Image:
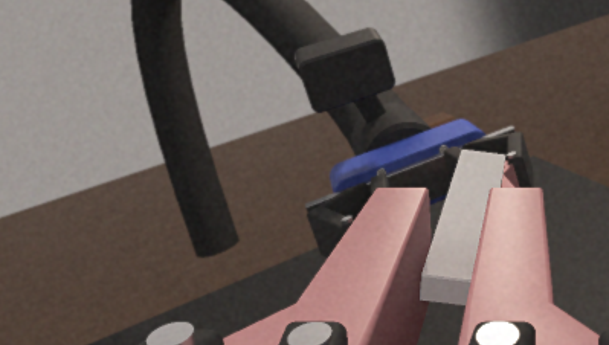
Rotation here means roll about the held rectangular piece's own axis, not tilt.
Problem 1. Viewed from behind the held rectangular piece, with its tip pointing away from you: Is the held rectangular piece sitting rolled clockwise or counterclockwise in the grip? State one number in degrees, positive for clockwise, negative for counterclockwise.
8

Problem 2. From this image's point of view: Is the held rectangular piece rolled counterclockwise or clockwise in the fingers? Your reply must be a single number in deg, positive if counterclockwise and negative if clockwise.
-8

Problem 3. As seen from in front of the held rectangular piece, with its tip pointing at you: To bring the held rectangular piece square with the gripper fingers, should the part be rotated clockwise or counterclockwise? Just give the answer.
clockwise
